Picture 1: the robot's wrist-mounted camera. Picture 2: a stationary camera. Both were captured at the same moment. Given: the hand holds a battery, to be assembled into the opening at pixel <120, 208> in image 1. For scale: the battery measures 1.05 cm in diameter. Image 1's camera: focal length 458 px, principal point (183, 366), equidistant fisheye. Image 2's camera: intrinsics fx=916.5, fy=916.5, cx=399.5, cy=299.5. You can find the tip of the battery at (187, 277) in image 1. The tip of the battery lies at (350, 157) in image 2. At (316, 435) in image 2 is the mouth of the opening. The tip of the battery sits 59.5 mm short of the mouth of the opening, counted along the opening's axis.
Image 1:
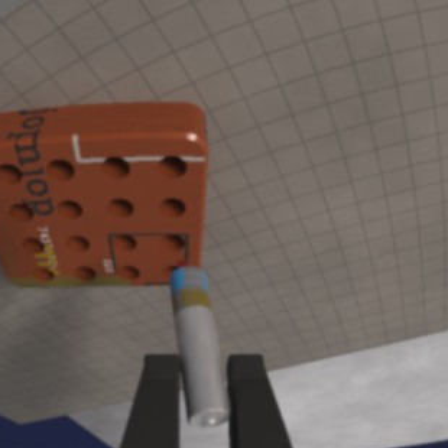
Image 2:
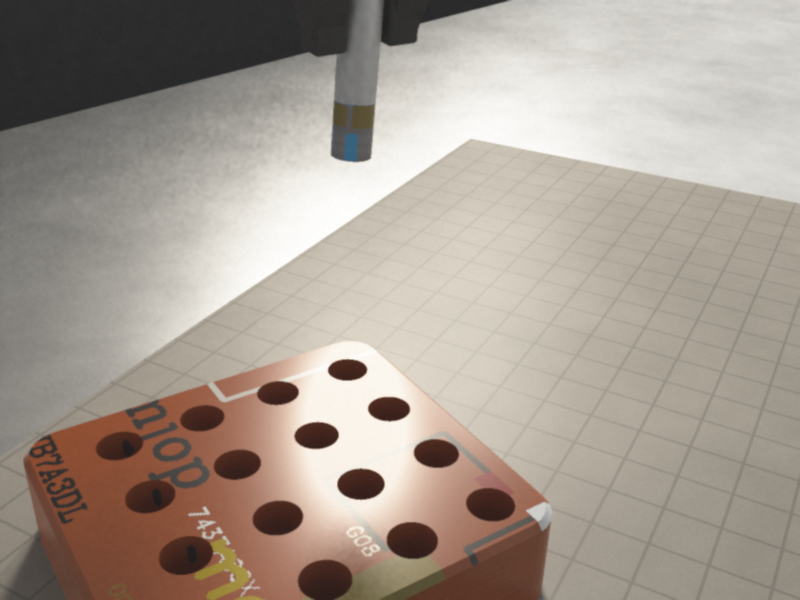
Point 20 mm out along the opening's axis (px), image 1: (115, 243)
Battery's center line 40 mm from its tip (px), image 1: (207, 404)
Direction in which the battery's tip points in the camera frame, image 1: [-0.12, -0.86, 0.50]
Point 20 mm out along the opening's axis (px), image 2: (314, 368)
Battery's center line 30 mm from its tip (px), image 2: (359, 36)
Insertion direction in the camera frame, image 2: [-0.02, 0.87, 0.49]
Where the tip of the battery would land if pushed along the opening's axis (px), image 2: (351, 353)
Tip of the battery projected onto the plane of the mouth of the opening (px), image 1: (186, 154)
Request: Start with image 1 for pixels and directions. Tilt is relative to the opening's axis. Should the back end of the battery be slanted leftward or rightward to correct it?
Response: It should be slanted leftward.
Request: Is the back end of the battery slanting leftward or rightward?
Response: It slants rightward.
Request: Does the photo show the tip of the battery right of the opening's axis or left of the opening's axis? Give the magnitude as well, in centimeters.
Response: Right, 2.40 cm
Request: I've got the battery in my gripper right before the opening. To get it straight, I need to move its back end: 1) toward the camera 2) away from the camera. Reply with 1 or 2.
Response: 2
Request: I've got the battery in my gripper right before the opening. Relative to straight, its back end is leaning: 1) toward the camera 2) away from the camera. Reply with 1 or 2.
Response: 1
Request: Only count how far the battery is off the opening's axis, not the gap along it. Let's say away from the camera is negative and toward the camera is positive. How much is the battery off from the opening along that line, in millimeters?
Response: +30.3 mm
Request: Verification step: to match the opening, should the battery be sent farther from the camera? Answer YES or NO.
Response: YES
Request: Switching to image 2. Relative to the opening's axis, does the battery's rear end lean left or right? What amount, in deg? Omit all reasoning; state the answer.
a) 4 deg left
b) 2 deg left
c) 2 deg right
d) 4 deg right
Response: d
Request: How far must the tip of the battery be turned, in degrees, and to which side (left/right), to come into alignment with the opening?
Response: 4 degrees, right
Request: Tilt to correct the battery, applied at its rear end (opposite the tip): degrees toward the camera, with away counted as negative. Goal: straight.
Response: 6°
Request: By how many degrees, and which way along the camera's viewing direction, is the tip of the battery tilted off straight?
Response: 6° toward the camera
